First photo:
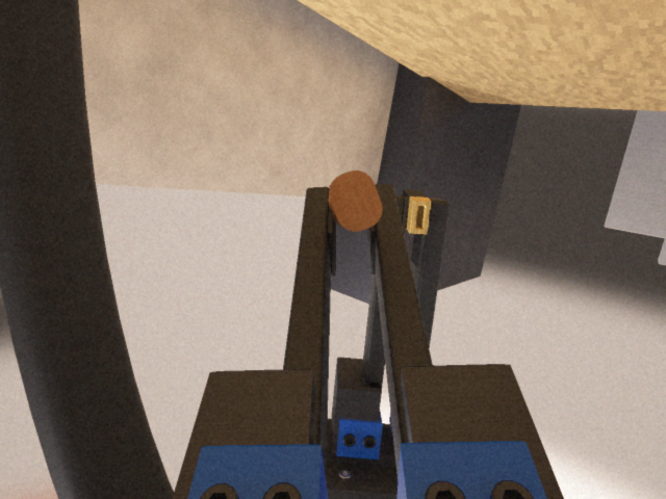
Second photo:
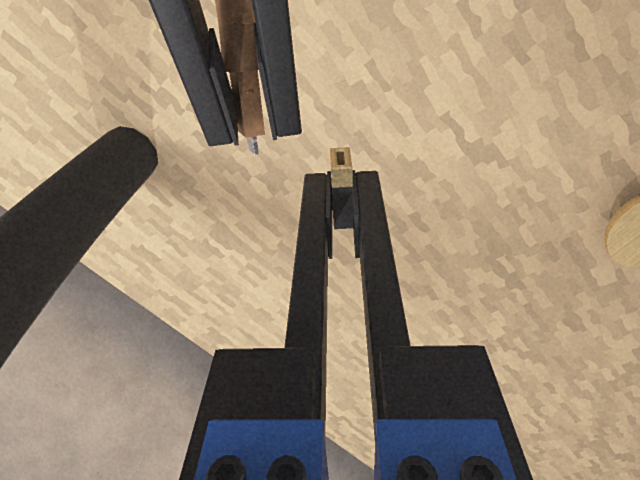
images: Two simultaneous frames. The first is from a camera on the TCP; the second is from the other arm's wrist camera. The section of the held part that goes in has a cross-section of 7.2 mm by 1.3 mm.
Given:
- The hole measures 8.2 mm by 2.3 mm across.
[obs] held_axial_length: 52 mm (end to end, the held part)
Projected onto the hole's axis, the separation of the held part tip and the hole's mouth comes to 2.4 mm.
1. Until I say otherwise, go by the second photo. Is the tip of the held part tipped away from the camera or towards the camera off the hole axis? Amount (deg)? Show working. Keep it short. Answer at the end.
If it were straight, the held part would be seen about 61° from end-on
It's seen about 74° from end-on
Its tail end leans 74 - 61 = 13° away from the camera, so its tip points towards the camera
=> Towards, 13°

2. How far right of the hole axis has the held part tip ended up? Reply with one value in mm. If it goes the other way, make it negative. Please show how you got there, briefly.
Tip at (253, 151), hole at (340, 157)
Gap along the axis ≈ 2.4 mm
Pushed straight in, it lands at (254, 158)
Its miss has a component of 85.4 px left
Scale that way ≈ 3.23 px/mm
Offset = 85.4 / 3.23 = 26.4 mm
=> -26.4

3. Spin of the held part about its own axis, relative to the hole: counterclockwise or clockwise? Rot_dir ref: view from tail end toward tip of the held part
Counterclockwise

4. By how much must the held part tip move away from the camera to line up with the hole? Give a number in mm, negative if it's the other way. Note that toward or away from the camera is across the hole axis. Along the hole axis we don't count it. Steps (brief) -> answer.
The second photo: tip at (253, 151), hole at (340, 157)
The first photo: tip at (345, 208), hole at (420, 217)
Let g be the gap along the axis, d the offset away from the second photo's camera, and s the offset to the right in the second photo
s ≈ -26.4 mm
In the second photo it looks 2.7 mm out along the axis: 0.86 g + 0.51 d + 0.06 s = 2.7
In the first photo it looks -19.0 mm out along the axis: 0.29 g - 0.73 d + 0.62 s = -19.0
Solving: g = 2.3 mm, d = 4.5 mm
=> -4.5

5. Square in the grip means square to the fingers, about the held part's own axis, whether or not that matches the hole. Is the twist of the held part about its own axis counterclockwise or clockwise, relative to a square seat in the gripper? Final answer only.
Counterclockwise
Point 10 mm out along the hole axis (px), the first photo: (426, 223)
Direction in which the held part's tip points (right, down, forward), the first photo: [0.00, -0.06, 1.00]
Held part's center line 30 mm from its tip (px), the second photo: (239, 44)
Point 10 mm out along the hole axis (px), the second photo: (339, 126)
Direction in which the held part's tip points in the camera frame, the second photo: [0.06, 0.88, 0.48]
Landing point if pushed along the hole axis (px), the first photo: (345, 207)
